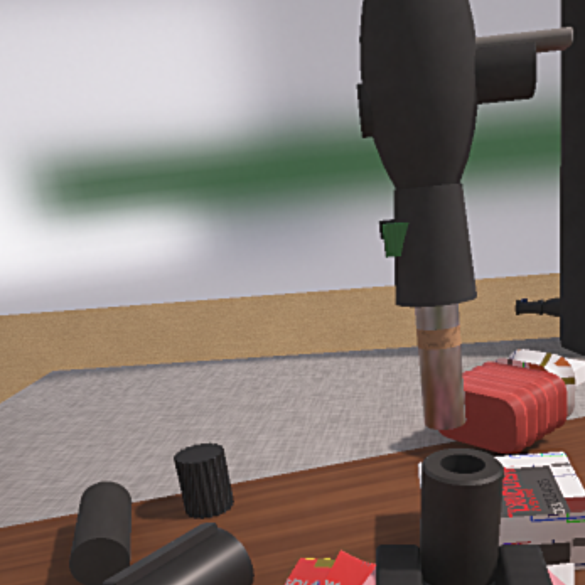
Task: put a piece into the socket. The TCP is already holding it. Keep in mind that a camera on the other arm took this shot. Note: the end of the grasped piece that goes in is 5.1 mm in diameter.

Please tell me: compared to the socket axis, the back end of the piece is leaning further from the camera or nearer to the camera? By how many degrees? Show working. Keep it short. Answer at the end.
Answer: If it were straight, the piece would be seen about 68° from end-on
It's seen about 72° from end-on
Its back end leans 72 - 68 = 4° further from the camera, so its tip points nearer to the camera
Answer: further, 4°
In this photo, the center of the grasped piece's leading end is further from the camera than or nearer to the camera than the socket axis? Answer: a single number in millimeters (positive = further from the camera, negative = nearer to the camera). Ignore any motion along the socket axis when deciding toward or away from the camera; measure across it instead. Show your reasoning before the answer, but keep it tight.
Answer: Tip at x=445, y=423, socket at x=462, y=463
Gap along the axis ≈ 6.2 mm
Pushed straight in, it lands at x=443, y=469
Its miss has a component of 6.5 px nearer to the camera
Scale that way ≈ 3.42 px/mm
Offset = 6.5 / 3.42 = 1.9 mm
Answer: -1.9
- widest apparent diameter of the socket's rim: 46 px
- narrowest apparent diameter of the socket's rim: 19 px
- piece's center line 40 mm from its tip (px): x=418, y=59
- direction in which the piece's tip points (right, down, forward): [0.10, 0.95, 0.31]
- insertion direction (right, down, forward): [0.00, 0.92, 0.38]
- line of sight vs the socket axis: 65°
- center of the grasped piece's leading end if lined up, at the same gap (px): x=464, y=418
